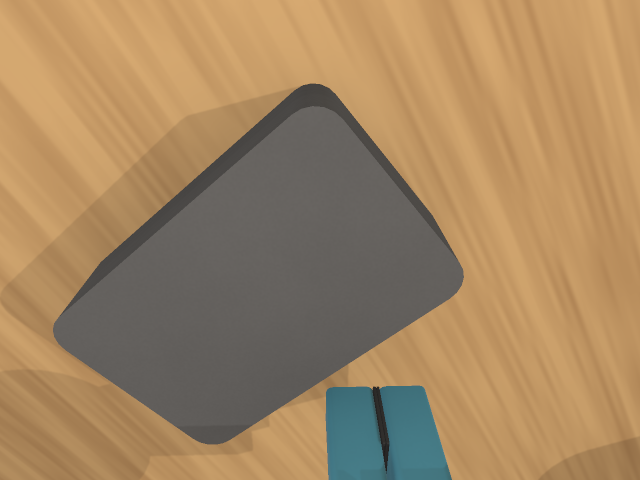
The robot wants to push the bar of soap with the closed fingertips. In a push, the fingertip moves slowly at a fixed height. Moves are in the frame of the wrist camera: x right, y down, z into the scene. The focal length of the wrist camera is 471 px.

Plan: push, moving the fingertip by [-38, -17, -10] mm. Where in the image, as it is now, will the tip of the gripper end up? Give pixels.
[246, 358]

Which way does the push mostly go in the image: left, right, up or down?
left

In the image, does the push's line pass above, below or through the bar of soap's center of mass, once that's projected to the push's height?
Below it

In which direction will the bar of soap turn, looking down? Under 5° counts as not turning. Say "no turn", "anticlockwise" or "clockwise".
clockwise

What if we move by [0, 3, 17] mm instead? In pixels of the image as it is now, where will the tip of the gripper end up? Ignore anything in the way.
[368, 395]

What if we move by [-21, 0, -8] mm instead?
[303, 414]
